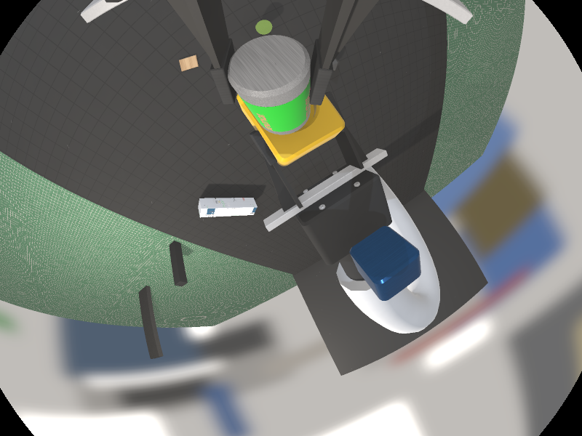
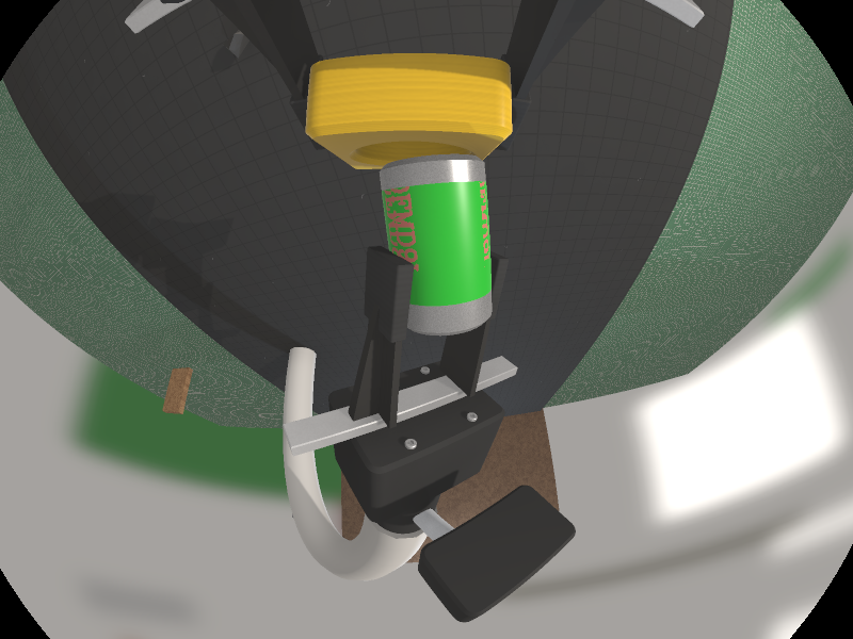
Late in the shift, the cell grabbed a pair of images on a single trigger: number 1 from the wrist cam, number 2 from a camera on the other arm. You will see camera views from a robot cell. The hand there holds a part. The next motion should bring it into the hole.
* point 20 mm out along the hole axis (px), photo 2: [412, 210]
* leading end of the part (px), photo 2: [431, 160]
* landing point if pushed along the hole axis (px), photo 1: [283, 112]
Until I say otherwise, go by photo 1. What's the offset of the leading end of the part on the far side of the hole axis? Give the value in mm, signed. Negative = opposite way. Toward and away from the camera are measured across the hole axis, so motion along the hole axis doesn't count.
-8
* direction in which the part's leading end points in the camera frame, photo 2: [-0.10, -0.90, -0.41]
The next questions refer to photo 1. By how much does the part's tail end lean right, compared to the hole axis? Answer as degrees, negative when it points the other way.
-8.4
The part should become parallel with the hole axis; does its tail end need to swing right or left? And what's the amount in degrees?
8.4 degrees right
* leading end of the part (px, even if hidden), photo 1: [283, 111]
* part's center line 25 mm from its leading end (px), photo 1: [277, 94]
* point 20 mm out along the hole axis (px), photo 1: [288, 89]
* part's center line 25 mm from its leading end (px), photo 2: [438, 231]
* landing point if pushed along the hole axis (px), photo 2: [431, 154]
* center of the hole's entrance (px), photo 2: [413, 156]
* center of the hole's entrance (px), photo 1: [287, 103]
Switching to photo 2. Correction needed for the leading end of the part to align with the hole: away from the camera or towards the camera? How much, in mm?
5 mm away
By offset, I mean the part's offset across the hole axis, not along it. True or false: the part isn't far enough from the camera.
True
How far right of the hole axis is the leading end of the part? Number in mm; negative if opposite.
6
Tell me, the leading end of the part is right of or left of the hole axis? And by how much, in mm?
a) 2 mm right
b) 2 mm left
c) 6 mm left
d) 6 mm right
d
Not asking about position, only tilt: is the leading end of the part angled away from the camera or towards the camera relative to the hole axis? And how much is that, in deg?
4.7 degrees towards
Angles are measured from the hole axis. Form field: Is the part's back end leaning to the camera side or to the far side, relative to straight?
The back end leans 4.7° to the far side.
